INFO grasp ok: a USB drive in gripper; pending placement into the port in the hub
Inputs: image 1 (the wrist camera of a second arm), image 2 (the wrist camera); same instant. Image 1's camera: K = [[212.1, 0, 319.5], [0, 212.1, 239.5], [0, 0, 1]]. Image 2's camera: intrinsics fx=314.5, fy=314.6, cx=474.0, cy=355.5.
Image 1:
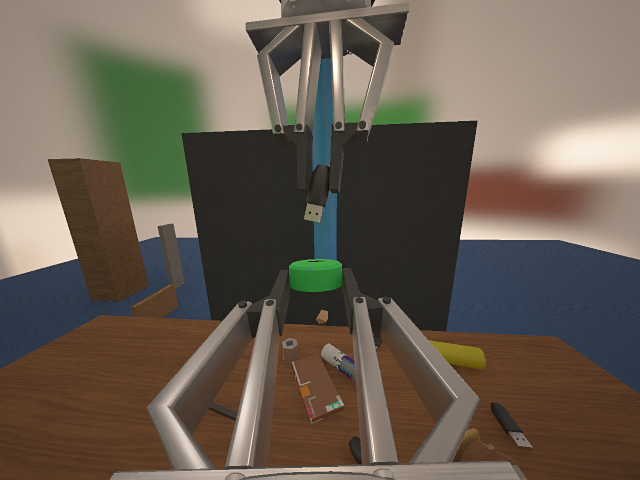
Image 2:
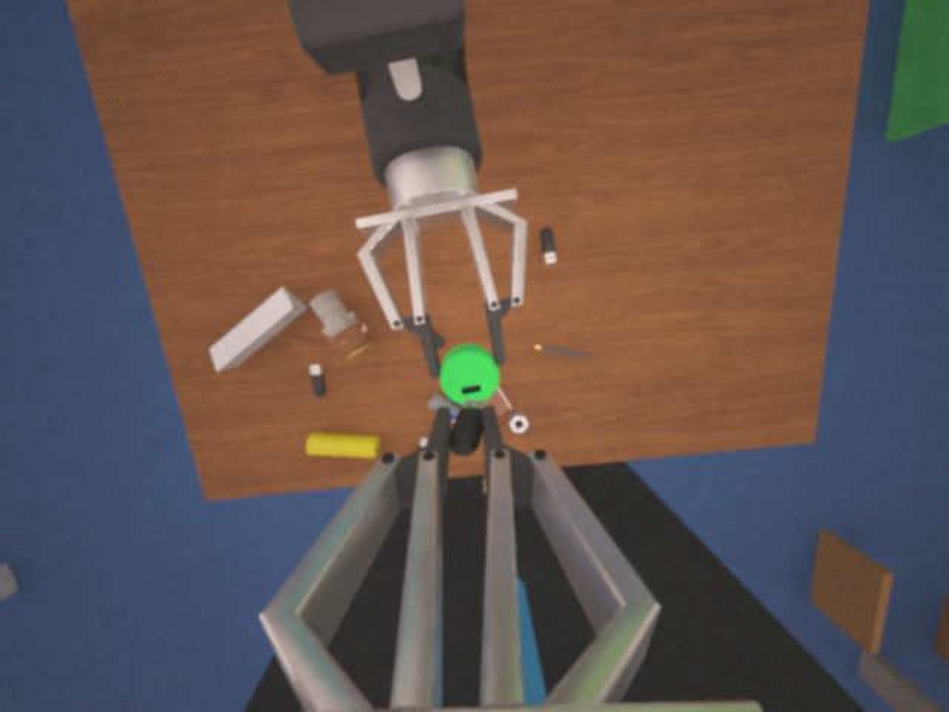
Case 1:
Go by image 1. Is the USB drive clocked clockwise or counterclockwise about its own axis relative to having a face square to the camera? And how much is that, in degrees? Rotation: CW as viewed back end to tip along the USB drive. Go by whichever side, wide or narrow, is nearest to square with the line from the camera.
Unclear from this view: somewhere between 35° clockwise and 6° clockwise. A closer look or another angle would help.

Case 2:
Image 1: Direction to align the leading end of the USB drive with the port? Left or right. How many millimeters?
2.1 mm right

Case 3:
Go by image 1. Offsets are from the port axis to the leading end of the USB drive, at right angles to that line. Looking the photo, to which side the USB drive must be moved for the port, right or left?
Right

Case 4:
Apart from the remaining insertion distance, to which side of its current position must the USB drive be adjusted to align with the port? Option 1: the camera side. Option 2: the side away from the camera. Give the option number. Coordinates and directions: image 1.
2

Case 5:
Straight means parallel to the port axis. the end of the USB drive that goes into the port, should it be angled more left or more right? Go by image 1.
right

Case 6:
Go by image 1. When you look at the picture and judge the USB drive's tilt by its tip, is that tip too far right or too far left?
The tip is too far left.
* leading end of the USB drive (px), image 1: (312, 221)
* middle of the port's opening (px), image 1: (316, 261)
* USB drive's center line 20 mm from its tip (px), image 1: (318, 194)
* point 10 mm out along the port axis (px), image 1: (316, 248)
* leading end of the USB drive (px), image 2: (475, 402)
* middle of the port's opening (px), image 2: (471, 389)
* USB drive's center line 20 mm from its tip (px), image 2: (469, 423)
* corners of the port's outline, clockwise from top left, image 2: (461, 388), (479, 384), (481, 391), (462, 394)
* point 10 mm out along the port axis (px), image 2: (472, 396)
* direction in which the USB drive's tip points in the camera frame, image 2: [0.16, -0.39, 0.90]
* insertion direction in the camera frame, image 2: [-0.07, -0.36, 0.93]
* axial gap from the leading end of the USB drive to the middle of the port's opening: 30.9 mm
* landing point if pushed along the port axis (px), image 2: (472, 379)
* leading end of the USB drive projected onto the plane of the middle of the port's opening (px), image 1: (313, 262)

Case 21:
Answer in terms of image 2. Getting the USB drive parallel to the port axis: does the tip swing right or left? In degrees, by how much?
14° left

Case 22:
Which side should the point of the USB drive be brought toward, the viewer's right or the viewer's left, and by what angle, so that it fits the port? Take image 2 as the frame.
The viewer's left, 14°
